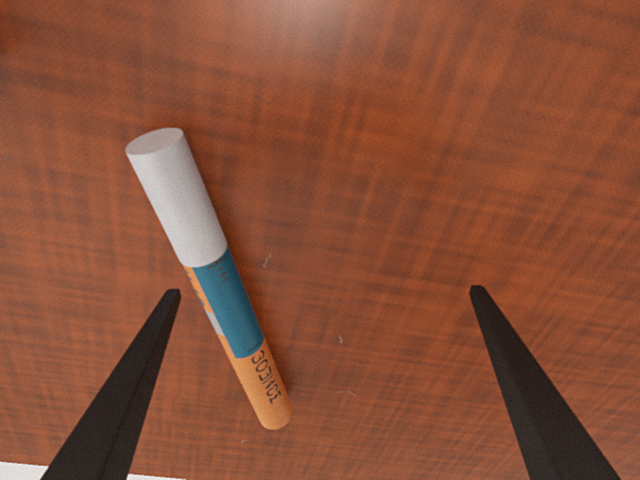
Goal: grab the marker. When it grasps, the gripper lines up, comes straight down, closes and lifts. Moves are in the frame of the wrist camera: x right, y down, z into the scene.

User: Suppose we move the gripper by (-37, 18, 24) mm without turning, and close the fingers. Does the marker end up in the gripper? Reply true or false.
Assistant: false
